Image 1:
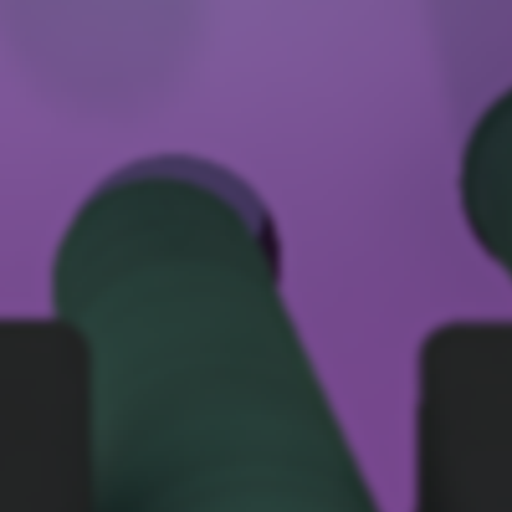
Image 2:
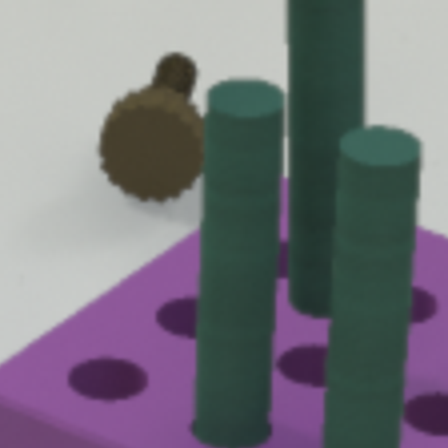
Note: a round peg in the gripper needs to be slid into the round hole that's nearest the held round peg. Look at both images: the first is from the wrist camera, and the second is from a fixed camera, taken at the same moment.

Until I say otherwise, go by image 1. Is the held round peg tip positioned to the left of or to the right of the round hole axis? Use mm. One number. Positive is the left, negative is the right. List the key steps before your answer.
Tip at (157,283), round hole at (172,263)
Gap along the axis ≈ 8.5 mm
Pushed straight in, it lands at (157,256)
Its miss has a component of 15.0 px to the left
Scale that way ≈ 23.56 px/mm
Offset = 15.0 / 23.56 = 0.6 mm
=> 0.6

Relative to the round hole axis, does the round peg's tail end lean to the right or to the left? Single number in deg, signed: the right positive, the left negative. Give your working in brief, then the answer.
Tip at (157,283)
30 mm back along its center line: (200,437)
If it were straight, that would be at (157,411)
The difference has a component of 43.1 px to the right
At about 30.74 px/mm, that's 43.1 / 30.74 = 1.4 mm
Its tail end leans asin(1.4 / 30) = 3° that way, so its tip points to the left
=> 3

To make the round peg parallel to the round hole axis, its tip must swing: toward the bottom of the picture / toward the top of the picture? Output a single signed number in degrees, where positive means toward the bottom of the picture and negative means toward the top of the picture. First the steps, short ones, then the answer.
Tip at (157,283)
30 mm back along its center line: (200,437)
If it were straight, that would be at (157,411)
The difference has a component of 26.4 px toward the bottom of the picture
At about 30.74 px/mm, that's 26.4 / 30.74 = 0.9 mm
Its tail end leans asin(0.9 / 30) = 2° that way, so its tip points toward the top of the picture
=> 2
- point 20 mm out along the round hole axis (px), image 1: (174,334)
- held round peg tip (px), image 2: (326,299)
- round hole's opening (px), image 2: (317,365)
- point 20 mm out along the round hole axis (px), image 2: (326,208)
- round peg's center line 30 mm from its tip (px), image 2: (326,56)
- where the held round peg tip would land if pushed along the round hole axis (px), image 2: (322,364)

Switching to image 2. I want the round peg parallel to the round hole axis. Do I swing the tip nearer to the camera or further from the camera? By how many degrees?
nearer, 1°
